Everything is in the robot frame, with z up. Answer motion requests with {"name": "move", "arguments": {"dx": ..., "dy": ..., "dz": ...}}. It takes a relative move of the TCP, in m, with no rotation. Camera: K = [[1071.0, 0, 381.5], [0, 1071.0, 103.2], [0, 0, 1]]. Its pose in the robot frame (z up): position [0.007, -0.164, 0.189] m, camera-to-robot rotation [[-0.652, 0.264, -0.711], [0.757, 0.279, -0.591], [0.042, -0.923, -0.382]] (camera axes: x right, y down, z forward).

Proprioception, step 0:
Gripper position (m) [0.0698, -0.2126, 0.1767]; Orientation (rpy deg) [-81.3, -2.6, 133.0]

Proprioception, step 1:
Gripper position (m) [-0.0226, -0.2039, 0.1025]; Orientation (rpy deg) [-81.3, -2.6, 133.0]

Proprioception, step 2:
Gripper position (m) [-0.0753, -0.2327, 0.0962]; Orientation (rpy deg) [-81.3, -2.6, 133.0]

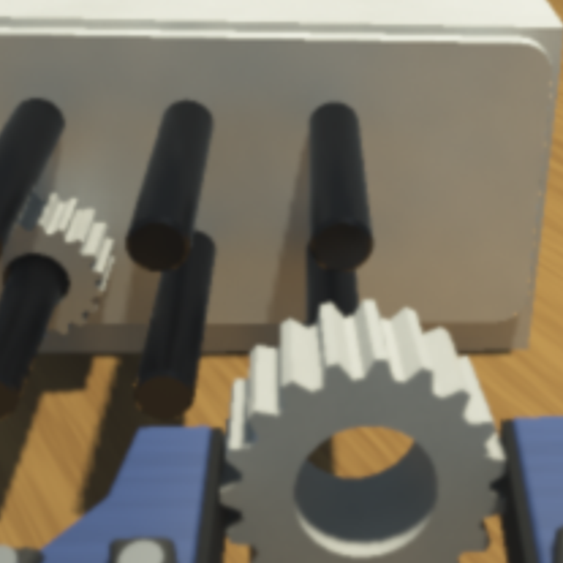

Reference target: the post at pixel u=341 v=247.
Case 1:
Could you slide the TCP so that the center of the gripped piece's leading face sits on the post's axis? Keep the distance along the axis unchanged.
{"name": "move", "arguments": {"dx": -0.0010, "dy": 0.0010, "dz": -0.0200}}

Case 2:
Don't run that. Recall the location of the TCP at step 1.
[-0.0226, -0.2039, 0.1025]

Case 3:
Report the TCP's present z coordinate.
0.0962

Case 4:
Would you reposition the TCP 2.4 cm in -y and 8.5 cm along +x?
{"name": "move", "arguments": {"dx": 0.0850, "dy": -0.0240, "dz": 0.0000}}

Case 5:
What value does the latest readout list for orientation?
[-81.3, -2.6, 133.0]
